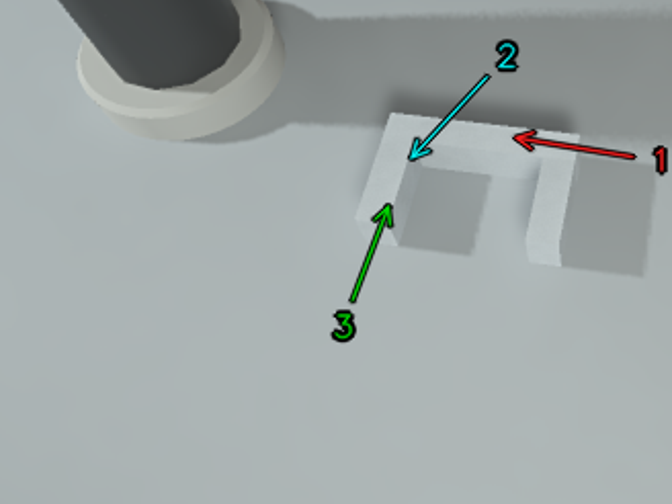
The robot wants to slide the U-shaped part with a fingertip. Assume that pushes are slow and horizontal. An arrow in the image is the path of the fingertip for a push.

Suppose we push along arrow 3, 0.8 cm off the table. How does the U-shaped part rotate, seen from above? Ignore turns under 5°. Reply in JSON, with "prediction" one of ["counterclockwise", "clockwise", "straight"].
{"prediction": "clockwise"}

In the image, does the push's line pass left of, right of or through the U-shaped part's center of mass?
Left of it

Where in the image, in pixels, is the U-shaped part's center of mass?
(477, 174)

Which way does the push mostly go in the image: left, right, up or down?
up
